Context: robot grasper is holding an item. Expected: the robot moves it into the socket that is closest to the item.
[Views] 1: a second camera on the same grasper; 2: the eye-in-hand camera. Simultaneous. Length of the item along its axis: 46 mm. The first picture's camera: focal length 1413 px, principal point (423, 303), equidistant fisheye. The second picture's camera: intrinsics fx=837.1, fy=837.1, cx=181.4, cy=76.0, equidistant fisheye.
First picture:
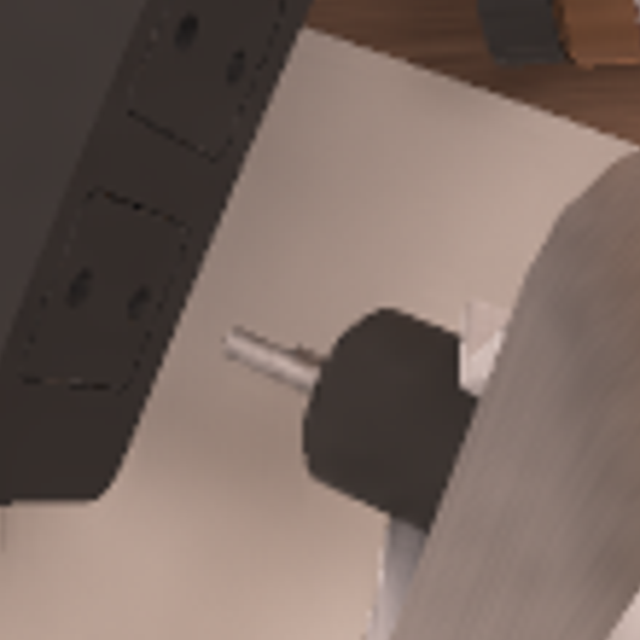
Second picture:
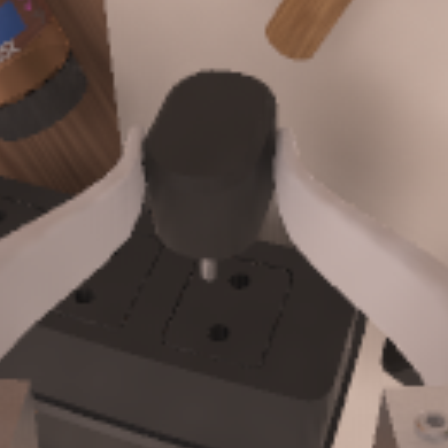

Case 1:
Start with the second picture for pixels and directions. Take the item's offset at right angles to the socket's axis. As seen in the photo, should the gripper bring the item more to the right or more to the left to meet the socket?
It should bring it more to the right.

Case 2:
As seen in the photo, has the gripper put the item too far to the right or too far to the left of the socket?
It has put it too far to the left.

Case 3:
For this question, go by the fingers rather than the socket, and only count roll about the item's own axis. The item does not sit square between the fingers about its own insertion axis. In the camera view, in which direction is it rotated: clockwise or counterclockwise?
Clockwise

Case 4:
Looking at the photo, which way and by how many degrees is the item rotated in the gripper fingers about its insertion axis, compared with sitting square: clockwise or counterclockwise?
clockwise, 18°

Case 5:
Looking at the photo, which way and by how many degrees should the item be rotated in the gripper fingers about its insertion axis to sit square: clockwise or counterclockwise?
counterclockwise, 18°

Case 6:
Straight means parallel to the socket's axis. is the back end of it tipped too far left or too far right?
left

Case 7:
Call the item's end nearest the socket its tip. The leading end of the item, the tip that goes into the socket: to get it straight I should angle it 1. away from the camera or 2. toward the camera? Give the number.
2

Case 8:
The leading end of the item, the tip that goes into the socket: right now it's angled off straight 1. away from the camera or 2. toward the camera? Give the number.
1

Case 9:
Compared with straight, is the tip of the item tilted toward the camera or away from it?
The tip is tilted 6° away from the camera.
